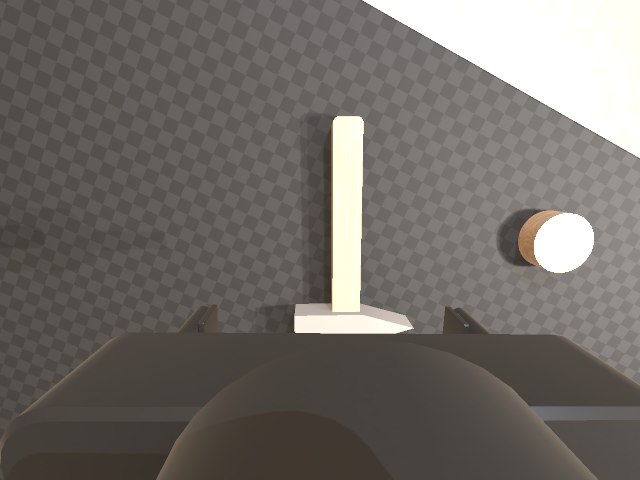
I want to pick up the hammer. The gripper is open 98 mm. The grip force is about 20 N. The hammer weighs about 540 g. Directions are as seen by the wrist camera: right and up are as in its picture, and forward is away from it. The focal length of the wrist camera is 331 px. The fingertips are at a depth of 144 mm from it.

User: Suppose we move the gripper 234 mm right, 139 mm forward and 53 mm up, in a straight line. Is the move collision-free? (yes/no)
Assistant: yes

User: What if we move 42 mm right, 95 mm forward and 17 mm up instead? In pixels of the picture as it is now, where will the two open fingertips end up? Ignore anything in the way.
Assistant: (317, 263) and (452, 264)

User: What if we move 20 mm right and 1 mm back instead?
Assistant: (263, 319) and (489, 320)

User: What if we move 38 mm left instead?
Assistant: (129, 318) and (357, 319)

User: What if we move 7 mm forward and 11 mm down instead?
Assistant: (222, 340) and (437, 341)
